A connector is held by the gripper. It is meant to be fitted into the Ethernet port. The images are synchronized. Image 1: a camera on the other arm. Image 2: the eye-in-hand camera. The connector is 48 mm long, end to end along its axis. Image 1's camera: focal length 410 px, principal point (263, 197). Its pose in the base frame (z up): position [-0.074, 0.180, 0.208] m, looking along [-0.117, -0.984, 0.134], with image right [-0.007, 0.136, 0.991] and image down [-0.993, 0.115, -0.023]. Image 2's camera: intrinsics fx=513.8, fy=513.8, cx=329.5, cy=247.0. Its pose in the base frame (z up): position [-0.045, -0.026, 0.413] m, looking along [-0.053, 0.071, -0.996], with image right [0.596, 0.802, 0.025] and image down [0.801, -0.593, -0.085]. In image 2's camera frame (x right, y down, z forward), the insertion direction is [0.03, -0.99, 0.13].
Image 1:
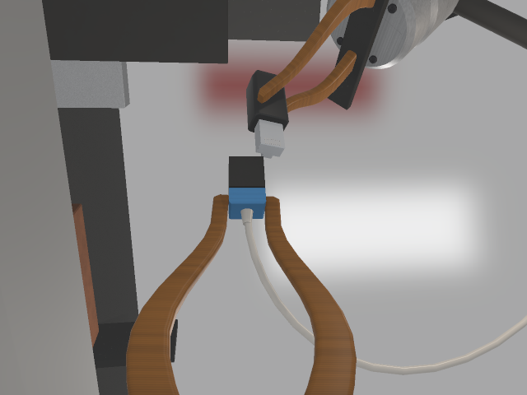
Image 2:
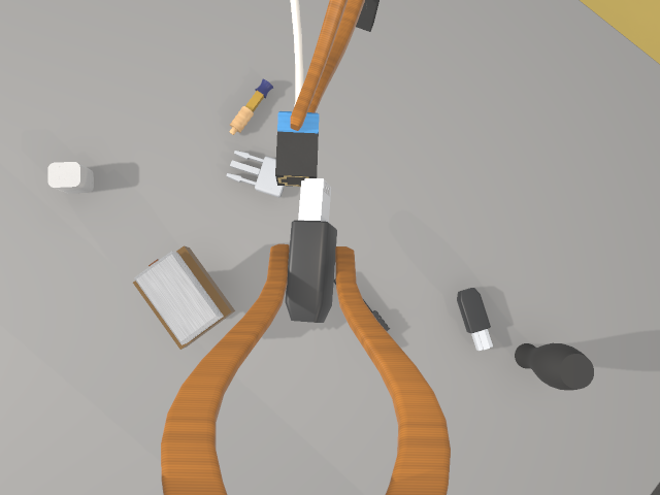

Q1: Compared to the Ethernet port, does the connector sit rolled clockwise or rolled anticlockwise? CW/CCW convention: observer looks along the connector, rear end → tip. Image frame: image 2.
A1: Anticlockwise

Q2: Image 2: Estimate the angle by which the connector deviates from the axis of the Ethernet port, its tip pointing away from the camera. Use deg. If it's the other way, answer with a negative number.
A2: 0

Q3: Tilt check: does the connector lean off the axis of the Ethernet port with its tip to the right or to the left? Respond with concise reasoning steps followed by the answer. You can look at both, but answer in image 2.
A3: Tip at (318, 182)
30 mm back along its center line: (311, 268)
If it were straight, that would be at (315, 268)
The difference has a component of 3.5 px to the left
At about 2.93 px/mm, that's 3.5 / 2.93 = 1.2 mm
Its rear end leans asin(1.2 / 30) = 2° that way, so its tip points to the right
Answer: Right

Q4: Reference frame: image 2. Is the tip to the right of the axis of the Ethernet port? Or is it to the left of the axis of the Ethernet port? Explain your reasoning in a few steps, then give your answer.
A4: Tip at (318, 182), Ethernet port at (296, 181)
Gap along the axis ≈ 2.9 mm
Pushed straight in, it lands at (318, 174)
Its miss has a component of 22.0 px to the right
Scale that way ≈ 2.78 px/mm
Offset = 22.0 / 2.78 = 7.9 mm
Answer: Right

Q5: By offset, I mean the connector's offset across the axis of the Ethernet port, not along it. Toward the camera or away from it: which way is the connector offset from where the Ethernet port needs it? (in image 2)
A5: Toward

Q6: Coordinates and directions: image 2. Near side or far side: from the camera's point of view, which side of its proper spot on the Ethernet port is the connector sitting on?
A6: Near side

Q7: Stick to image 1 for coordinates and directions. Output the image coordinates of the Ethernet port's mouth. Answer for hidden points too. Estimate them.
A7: (245, 166)

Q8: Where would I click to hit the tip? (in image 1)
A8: (270, 150)

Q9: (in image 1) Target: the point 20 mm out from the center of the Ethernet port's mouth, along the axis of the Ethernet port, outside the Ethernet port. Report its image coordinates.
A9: (244, 132)

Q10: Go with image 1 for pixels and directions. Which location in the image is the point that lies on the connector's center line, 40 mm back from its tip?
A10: (265, 89)

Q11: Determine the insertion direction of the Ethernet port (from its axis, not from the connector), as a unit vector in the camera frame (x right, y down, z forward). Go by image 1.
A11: [0.05, 0.85, -0.53]

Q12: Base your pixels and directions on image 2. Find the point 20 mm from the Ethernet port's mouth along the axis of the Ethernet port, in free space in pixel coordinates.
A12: (294, 234)

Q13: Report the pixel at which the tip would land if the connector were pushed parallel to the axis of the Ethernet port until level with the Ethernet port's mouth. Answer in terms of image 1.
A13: (270, 155)
